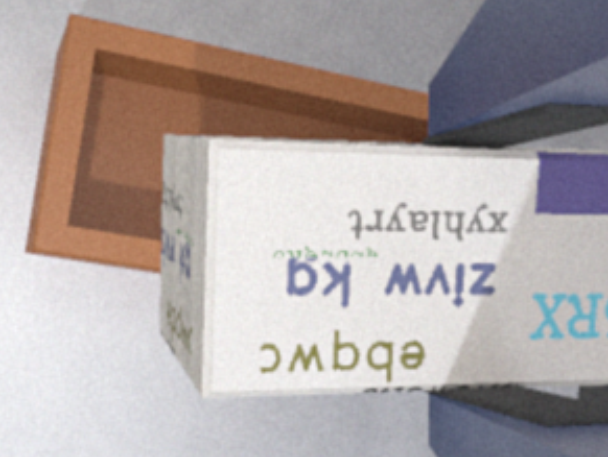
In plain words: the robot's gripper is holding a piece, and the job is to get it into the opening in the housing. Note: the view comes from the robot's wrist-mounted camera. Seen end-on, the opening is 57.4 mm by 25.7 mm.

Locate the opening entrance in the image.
[273, 173]
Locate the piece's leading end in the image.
[384, 236]
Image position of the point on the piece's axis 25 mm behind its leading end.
[475, 266]
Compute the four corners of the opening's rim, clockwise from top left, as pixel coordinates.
[95, 48], [456, 126], [434, 285], [67, 225]
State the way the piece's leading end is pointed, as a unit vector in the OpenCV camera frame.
[-0.26, -0.14, 0.96]
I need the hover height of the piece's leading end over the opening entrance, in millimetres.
31.1 mm
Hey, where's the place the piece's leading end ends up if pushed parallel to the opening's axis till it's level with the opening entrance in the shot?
[305, 242]
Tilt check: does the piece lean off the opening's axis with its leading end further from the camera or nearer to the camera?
Further
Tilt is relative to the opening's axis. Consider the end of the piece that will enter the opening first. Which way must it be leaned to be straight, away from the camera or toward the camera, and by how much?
Toward the camera, 3°
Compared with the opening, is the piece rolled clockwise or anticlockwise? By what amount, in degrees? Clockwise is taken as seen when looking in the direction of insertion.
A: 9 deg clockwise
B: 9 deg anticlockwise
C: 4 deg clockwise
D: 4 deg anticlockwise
B
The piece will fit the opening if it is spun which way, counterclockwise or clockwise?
clockwise
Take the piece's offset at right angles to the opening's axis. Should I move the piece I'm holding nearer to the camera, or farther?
I should move it nearer.
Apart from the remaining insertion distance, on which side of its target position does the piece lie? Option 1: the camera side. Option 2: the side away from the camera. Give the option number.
2
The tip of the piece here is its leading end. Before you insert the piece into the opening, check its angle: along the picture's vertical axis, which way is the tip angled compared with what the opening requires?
Up
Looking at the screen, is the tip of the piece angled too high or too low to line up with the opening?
Too high
